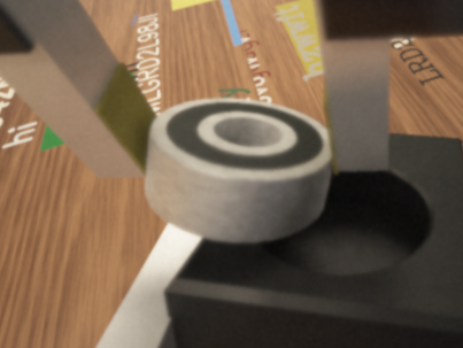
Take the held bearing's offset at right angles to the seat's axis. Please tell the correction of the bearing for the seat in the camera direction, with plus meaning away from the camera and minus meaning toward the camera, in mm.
-3.8 mm

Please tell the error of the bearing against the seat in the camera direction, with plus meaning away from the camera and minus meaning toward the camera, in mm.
+3.8 mm

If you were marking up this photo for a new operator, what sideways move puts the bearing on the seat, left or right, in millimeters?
Right, 21.4 mm

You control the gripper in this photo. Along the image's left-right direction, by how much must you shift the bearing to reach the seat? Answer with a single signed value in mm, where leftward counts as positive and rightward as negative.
-21.4 mm

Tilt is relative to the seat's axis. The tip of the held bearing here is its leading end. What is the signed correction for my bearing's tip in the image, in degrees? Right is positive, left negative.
12.0°

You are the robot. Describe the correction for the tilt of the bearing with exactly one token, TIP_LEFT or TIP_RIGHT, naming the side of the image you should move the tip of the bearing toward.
TIP_RIGHT

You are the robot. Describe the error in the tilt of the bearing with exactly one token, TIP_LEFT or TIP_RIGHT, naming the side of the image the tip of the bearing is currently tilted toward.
TIP_LEFT
